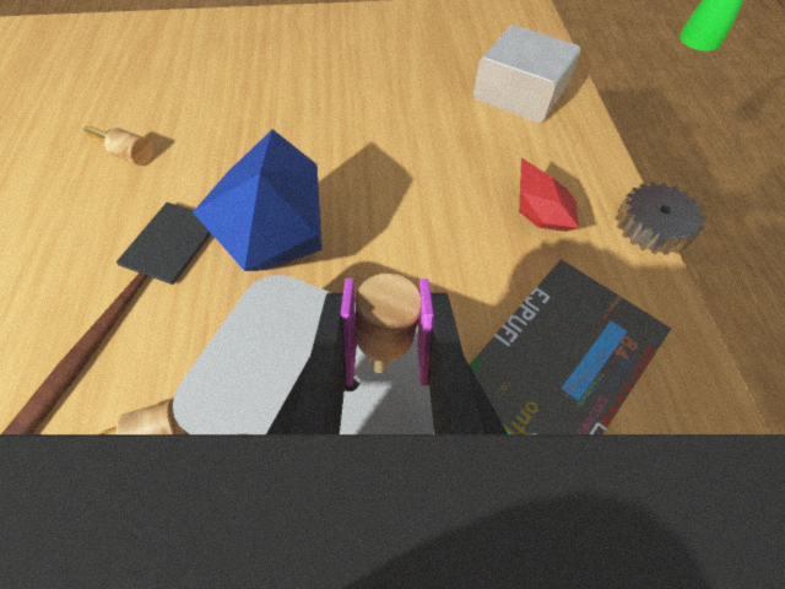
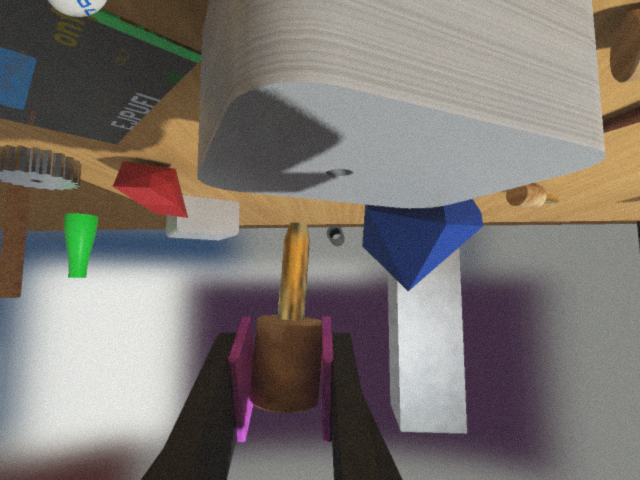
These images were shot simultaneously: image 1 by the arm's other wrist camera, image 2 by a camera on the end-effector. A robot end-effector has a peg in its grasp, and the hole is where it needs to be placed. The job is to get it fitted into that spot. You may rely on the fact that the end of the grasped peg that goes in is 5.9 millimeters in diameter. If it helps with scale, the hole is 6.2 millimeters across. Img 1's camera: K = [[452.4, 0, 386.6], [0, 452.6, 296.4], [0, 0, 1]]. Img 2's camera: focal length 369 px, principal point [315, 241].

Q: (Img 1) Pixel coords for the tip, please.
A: [379, 366]

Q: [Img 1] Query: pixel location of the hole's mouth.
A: [350, 381]

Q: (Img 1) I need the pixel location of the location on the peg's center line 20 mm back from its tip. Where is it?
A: [383, 337]

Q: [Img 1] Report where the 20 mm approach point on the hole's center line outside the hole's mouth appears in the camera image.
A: [345, 356]

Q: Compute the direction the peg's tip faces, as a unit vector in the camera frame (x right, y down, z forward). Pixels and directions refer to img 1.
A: [-0.07, 0.51, 0.86]

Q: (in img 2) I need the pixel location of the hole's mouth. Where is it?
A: [339, 173]

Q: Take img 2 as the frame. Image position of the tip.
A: [298, 223]

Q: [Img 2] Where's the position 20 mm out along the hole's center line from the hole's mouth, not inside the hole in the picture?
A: [339, 259]

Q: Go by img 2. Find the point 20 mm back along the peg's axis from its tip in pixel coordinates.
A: [291, 312]

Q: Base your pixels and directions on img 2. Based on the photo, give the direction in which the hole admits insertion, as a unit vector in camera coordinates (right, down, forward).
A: [0.00, -0.99, 0.11]

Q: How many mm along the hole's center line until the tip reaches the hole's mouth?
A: 11.8 mm

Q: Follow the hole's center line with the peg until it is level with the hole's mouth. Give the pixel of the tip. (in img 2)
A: [298, 173]

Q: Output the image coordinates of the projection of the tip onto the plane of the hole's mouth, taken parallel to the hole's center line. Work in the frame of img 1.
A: [379, 381]

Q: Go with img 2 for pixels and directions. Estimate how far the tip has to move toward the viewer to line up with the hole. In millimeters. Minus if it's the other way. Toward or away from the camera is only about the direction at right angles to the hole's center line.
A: 0.2
